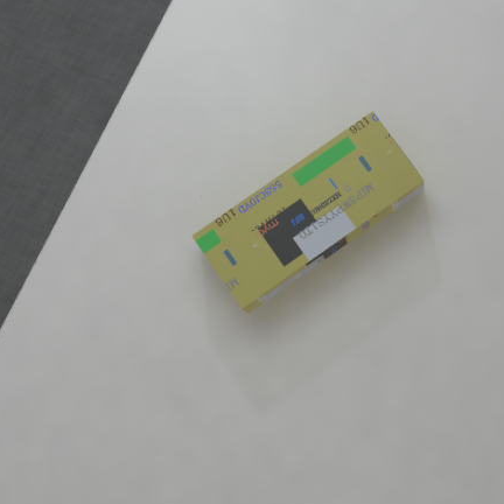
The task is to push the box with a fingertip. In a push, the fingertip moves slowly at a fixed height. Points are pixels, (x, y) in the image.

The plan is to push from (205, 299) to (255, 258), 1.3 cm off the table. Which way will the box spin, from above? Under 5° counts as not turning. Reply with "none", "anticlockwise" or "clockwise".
none
